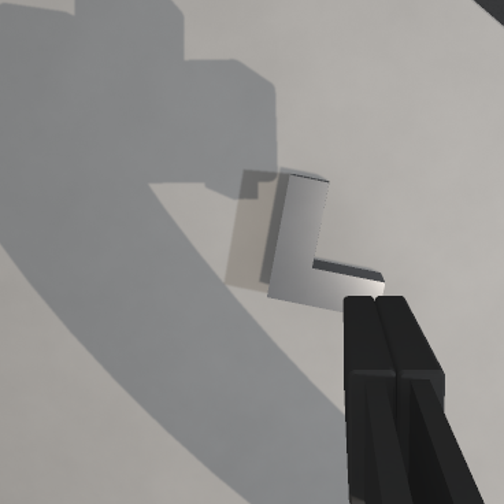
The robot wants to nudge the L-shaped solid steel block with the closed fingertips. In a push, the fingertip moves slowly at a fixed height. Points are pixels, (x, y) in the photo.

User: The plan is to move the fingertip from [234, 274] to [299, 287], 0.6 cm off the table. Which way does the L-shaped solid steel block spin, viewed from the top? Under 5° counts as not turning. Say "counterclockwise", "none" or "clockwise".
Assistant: counterclockwise
